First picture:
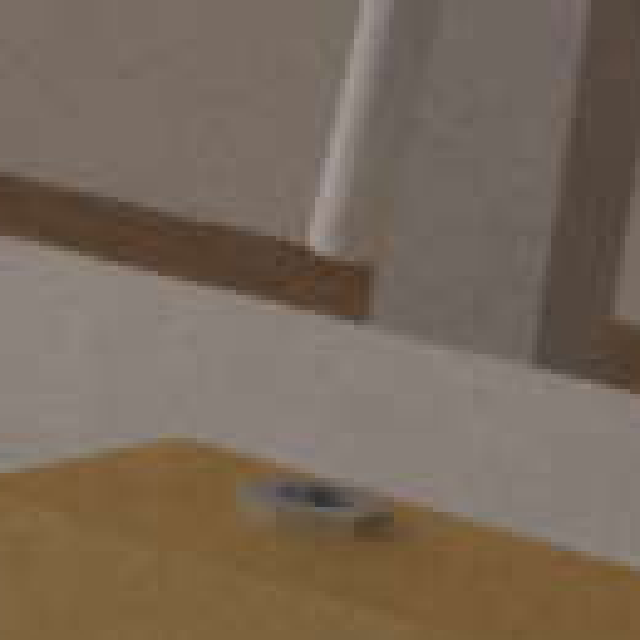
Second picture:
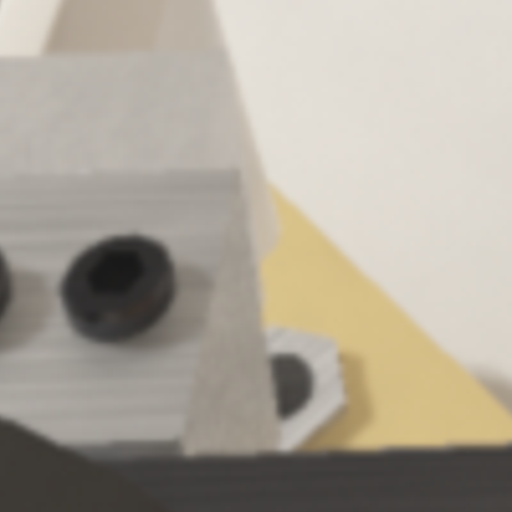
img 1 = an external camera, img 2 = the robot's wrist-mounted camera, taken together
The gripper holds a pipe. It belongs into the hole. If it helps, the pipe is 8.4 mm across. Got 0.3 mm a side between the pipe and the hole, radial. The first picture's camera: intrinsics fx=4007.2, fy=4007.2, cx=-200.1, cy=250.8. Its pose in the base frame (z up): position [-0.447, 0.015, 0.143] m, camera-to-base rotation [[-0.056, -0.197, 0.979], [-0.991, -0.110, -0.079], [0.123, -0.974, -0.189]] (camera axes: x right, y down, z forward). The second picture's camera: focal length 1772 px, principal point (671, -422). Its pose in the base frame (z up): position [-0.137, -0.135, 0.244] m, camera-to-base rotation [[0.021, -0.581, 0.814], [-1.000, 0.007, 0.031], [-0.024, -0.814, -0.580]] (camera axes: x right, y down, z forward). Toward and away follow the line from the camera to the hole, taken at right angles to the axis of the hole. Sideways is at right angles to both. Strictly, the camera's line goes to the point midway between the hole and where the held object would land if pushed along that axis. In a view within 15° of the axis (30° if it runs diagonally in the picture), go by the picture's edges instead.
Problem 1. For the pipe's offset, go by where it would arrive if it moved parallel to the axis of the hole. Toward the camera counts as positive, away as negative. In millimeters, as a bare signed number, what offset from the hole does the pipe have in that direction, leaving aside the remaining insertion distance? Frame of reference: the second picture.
-2.4
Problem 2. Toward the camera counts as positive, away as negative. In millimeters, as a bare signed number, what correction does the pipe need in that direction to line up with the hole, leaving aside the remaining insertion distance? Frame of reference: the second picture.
2.4
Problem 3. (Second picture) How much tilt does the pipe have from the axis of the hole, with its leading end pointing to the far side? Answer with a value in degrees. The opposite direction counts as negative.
+9
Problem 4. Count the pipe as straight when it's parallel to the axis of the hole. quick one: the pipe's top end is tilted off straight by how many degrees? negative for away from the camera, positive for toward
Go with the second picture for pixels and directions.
+9°
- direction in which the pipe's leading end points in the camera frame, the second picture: [-0.02, 0.71, 0.70]
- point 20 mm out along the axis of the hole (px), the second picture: (252, 292)
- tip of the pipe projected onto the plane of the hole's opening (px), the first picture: (309, 490)
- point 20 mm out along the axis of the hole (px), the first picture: (342, 322)
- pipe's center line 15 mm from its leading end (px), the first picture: (376, 122)
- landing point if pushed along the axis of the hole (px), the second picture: (279, 368)
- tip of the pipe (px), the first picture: (345, 249)
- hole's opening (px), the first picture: (316, 496)
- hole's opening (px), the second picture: (278, 387)
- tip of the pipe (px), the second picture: (243, 233)
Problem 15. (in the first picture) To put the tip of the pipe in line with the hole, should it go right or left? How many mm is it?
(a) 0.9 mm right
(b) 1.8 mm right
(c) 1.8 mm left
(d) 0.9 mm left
a
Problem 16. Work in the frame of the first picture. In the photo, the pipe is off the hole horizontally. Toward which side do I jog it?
The right side
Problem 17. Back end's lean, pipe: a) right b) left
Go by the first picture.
a
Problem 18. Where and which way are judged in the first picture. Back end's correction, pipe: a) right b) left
b
